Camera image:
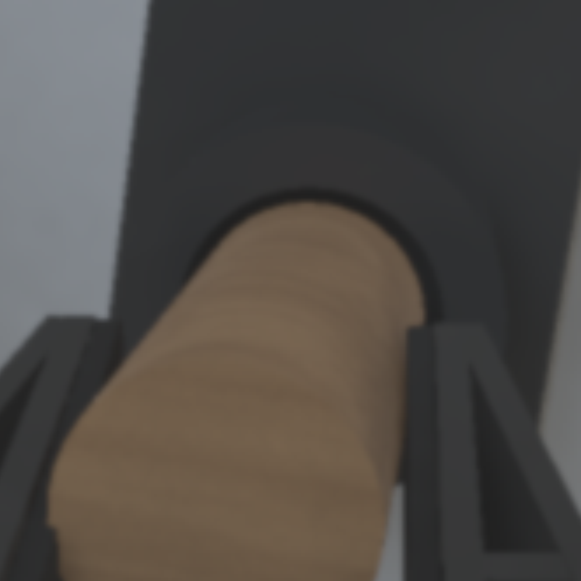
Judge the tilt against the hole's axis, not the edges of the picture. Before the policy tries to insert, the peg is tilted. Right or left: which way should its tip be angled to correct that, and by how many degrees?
Left, 2 degrees

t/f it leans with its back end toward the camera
false
